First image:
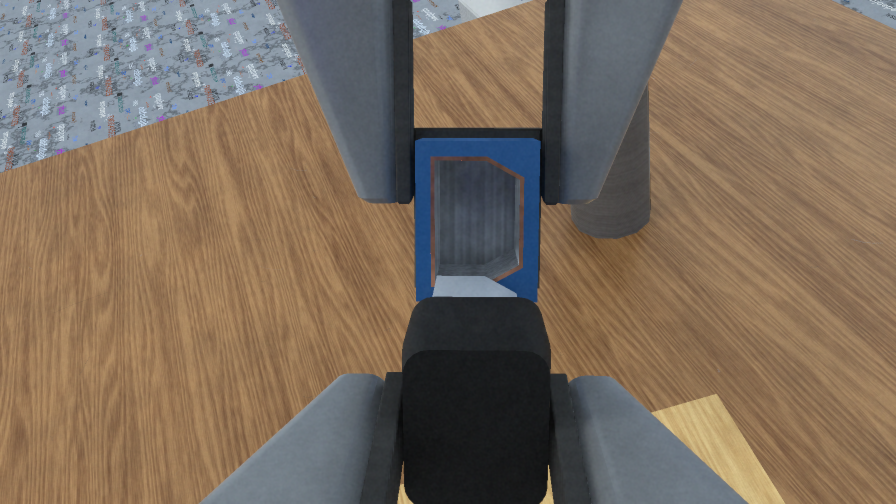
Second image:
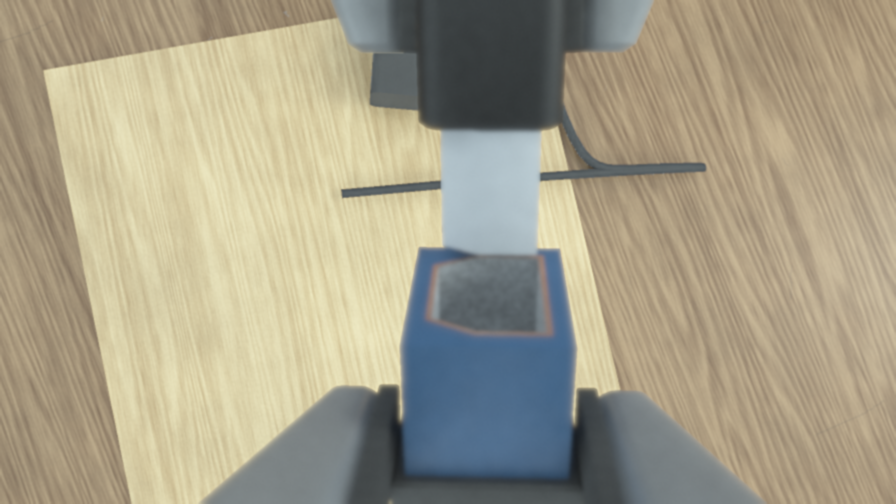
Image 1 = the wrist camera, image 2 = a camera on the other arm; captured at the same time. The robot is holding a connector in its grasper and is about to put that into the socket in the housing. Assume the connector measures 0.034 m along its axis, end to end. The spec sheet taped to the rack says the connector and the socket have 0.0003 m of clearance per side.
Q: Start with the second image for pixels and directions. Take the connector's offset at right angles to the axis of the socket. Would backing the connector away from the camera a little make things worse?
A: Yes
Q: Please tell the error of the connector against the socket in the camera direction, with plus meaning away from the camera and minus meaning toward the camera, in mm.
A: +15.6 mm
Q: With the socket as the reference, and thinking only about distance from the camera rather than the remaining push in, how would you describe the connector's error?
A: Further from the camera than the target
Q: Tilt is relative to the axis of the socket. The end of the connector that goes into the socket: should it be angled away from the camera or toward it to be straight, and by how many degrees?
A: Away from the camera, 2°
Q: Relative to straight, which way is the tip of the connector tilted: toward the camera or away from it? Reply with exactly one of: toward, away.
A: toward
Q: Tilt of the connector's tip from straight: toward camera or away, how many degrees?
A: Toward, 2°
